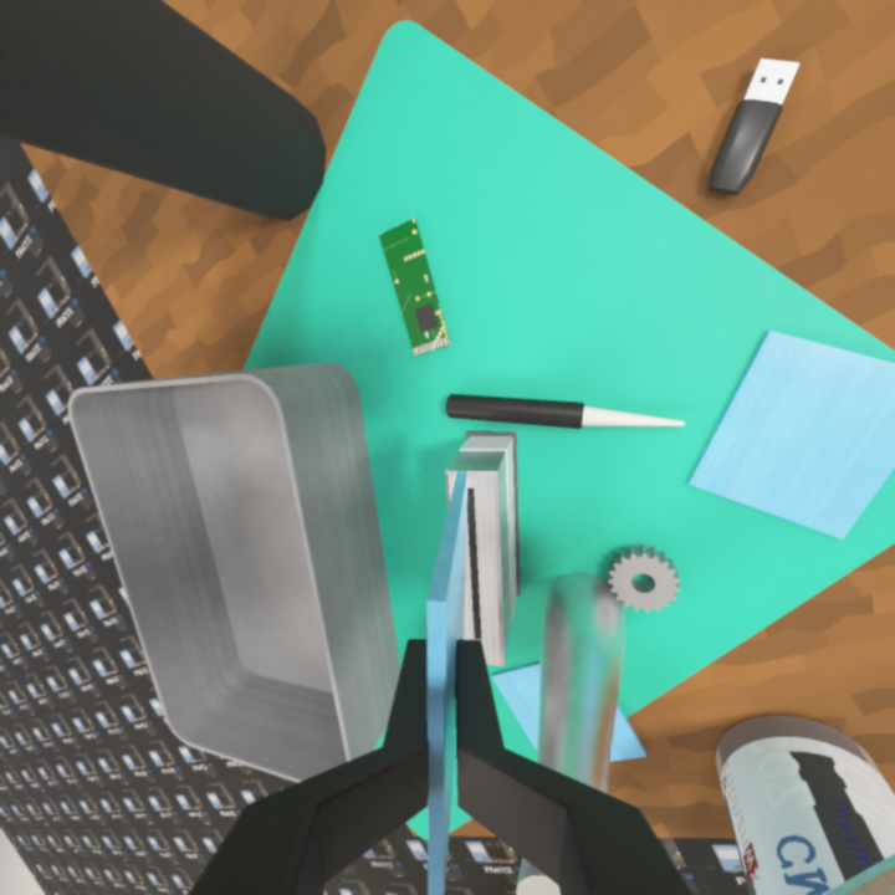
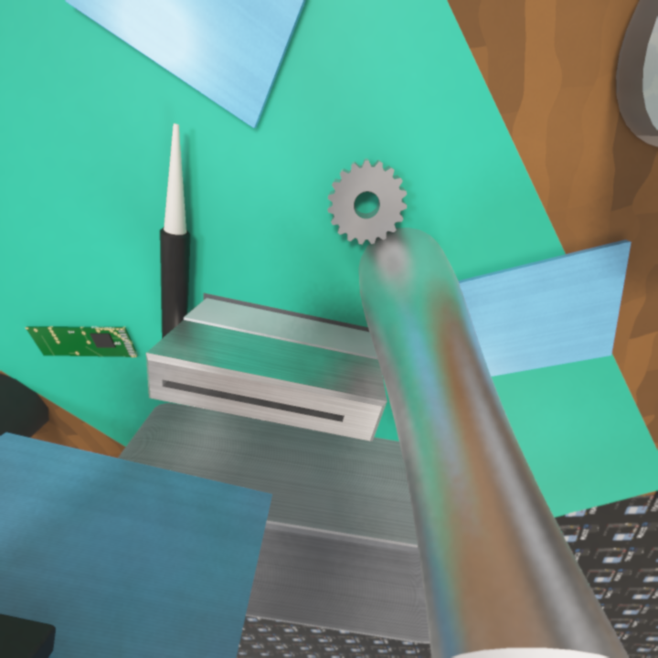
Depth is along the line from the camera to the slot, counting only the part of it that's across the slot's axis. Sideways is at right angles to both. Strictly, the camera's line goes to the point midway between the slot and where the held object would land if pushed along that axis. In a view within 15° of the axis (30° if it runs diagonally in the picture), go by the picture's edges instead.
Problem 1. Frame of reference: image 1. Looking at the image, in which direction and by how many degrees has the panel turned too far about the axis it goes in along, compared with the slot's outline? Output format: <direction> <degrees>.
clockwise 4
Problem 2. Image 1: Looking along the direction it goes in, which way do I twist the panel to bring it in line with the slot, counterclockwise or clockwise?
Twist it 4° counterclockwise.
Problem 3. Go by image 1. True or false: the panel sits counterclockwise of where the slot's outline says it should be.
False.
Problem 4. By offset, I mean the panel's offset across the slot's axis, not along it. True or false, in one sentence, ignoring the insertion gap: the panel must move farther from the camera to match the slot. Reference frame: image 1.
True, it must move farther from the camera.
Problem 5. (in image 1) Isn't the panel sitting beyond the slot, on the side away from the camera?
No
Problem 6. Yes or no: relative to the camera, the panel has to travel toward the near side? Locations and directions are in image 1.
No
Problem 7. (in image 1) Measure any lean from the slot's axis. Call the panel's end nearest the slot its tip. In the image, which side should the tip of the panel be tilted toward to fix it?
Right
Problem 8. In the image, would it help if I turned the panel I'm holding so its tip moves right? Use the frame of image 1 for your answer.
Yes
